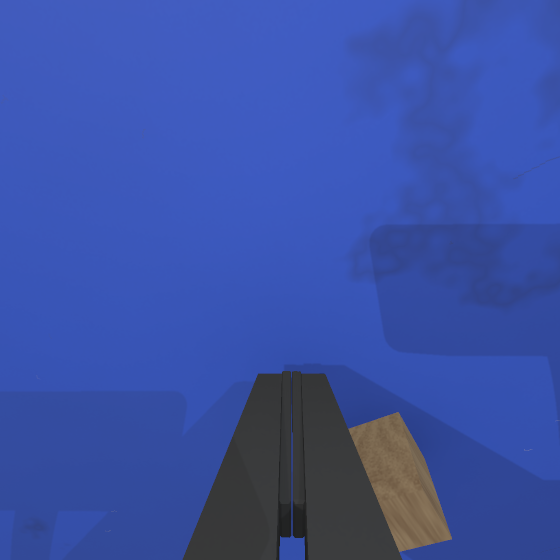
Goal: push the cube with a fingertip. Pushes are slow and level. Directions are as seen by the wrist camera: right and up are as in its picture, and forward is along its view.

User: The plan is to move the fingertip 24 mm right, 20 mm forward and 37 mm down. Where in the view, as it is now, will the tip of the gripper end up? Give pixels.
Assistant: (366, 488)

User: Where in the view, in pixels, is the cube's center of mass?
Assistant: (383, 484)

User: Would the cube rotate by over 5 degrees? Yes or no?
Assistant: Yes
